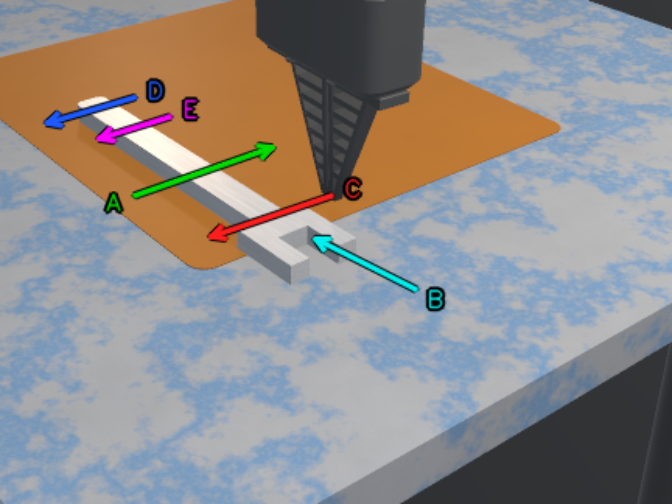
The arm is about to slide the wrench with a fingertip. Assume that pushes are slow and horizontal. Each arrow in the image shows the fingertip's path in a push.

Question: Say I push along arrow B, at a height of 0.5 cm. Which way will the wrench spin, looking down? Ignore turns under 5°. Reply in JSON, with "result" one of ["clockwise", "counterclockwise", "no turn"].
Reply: {"result": "no turn"}

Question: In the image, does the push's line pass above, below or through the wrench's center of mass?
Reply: Through it

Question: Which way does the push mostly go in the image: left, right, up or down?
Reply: left

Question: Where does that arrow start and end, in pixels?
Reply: From (415, 289) to (315, 238)
